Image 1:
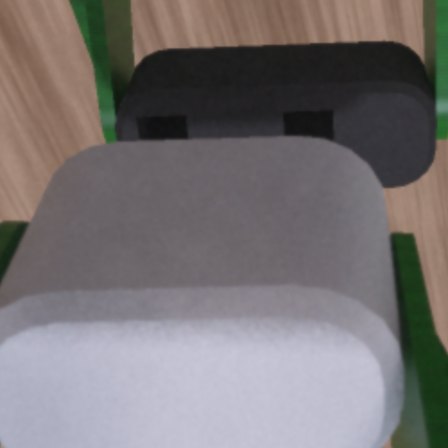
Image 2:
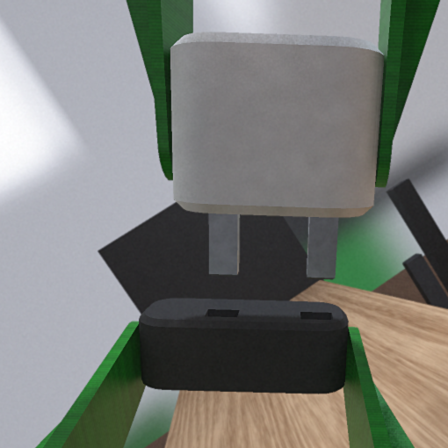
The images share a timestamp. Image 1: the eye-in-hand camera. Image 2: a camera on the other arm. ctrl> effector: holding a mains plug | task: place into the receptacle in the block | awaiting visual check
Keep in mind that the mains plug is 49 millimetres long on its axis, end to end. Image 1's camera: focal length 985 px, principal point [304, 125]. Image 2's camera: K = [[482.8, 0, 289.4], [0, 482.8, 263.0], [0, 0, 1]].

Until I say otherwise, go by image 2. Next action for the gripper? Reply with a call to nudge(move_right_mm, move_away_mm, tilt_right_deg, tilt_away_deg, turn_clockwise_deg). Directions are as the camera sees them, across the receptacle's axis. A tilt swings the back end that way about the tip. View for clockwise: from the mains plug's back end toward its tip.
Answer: nudge(-0.5, 0.2, 0, 0, 0)
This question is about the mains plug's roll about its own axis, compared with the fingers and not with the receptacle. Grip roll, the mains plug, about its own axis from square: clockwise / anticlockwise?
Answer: Anticlockwise
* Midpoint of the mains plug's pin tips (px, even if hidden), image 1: [227, 158]
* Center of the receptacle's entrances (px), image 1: [235, 128]
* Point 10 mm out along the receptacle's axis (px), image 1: [230, 162]
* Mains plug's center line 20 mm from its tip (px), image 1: [213, 238]
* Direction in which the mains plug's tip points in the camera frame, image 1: [0.01, -0.46, 0.89]
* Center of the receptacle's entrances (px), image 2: [269, 314]
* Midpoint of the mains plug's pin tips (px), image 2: [272, 275]
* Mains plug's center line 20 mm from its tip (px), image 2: [274, 187]
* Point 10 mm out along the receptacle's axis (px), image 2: [270, 272]
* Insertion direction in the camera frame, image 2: [-0.03, 0.97, 0.23]
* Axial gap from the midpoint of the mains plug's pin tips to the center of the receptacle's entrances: 9.4 mm
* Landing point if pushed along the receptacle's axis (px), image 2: [271, 314]
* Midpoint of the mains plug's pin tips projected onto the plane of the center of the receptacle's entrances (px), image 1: [232, 127]
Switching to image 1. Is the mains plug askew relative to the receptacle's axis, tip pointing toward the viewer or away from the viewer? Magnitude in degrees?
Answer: 0°
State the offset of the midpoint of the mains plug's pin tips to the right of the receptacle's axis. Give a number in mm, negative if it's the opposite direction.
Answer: -0.6
